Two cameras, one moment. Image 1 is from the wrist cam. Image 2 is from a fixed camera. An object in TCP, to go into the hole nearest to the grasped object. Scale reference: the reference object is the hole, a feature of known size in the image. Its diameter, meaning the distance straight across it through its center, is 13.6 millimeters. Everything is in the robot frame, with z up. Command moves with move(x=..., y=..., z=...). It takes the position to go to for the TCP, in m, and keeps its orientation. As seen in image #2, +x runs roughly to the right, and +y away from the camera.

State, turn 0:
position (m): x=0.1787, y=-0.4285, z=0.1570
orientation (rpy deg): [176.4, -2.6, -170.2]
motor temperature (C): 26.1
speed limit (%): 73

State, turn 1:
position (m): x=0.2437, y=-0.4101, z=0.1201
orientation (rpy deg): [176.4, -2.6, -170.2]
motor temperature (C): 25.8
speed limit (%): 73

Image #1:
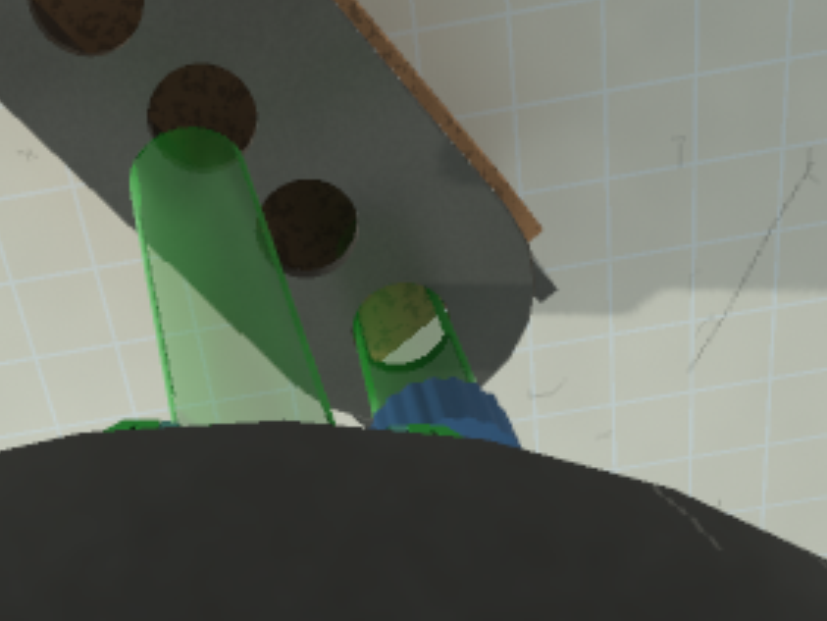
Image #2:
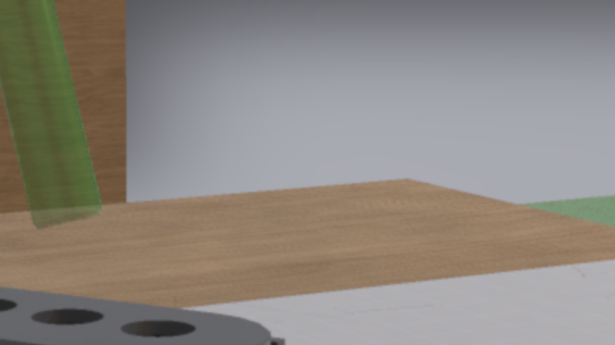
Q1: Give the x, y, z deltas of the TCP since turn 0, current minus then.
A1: x=0.0650, y=0.0184, z=-0.0369
